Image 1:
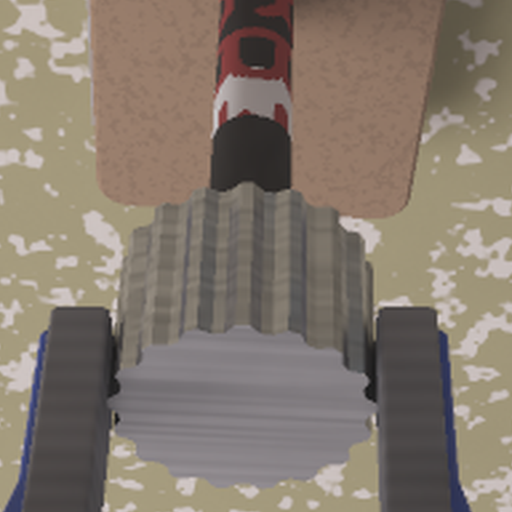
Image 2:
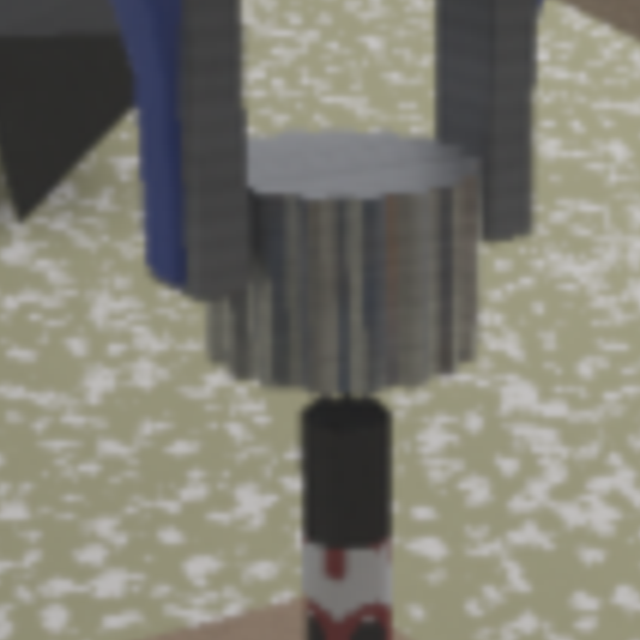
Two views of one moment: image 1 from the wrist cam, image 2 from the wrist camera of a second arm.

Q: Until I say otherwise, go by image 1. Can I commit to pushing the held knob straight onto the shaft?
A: Yes. It's lined up and straight, so guide it straight on.
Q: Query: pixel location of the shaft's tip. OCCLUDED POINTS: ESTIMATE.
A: (249, 229)
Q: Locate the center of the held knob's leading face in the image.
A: (247, 273)
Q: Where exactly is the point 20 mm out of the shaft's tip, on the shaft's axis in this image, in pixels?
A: (243, 386)
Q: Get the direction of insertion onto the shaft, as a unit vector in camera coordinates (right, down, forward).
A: [0.00, -0.77, 0.64]
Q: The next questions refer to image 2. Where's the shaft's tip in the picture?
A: (345, 407)
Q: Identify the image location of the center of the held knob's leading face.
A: (343, 347)
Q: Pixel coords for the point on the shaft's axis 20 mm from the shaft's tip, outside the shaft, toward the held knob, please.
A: (341, 194)
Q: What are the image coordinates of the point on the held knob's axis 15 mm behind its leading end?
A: (340, 185)
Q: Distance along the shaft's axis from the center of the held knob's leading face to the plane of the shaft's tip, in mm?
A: 5.8 mm
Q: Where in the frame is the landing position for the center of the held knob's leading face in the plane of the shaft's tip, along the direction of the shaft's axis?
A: (344, 407)
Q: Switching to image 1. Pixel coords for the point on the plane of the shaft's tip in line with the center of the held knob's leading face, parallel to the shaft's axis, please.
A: (249, 230)
